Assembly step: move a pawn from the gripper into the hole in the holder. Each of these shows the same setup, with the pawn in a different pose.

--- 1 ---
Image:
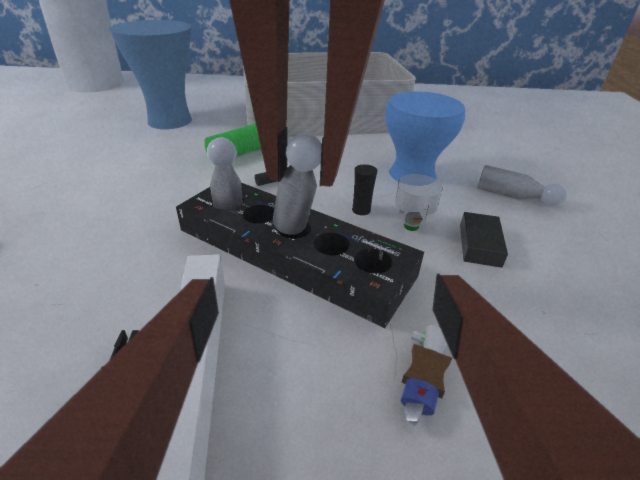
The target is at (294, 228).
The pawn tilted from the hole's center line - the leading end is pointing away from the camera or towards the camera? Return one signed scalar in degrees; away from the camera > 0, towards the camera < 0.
17
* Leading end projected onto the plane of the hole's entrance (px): (290, 236)
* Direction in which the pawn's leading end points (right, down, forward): [-0.18, 0.57, 0.80]
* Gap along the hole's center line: 13.2 mm

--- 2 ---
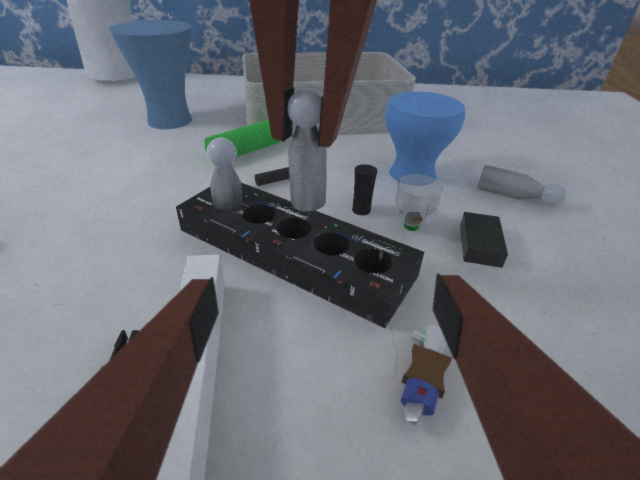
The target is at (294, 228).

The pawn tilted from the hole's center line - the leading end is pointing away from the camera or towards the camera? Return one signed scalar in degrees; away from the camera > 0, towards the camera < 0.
2
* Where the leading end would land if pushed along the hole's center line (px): (307, 235)
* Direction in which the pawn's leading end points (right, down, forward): [0.01, 0.77, 0.64]
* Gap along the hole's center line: 28.3 mm

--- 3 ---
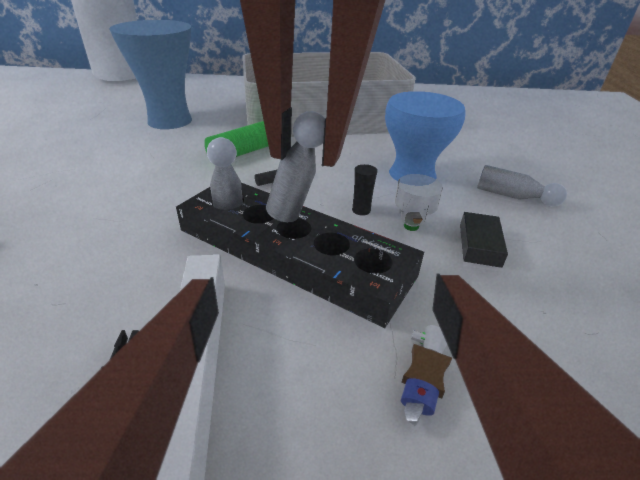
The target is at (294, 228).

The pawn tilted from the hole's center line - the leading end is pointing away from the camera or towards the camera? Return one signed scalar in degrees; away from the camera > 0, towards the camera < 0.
5
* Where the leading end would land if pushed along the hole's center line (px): (283, 233)
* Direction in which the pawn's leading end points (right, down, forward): [-0.31, 0.71, 0.63]
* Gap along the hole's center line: 18.5 mm

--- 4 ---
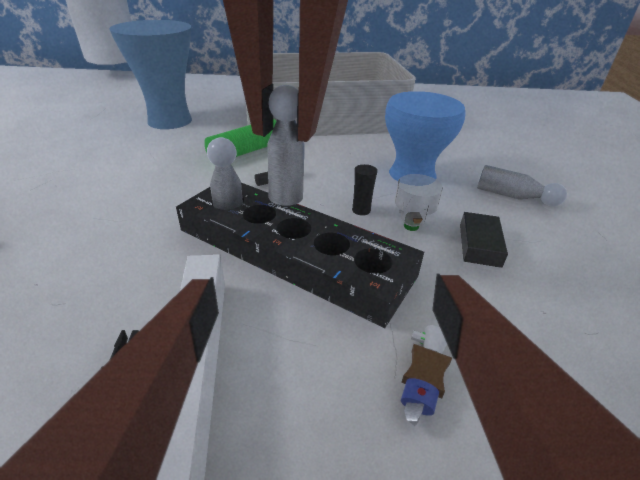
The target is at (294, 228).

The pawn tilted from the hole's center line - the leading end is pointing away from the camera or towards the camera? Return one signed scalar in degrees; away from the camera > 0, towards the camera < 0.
-4
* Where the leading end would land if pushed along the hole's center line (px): (286, 229)
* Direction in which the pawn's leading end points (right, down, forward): [-0.04, 0.83, 0.56]
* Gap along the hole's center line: 26.2 mm
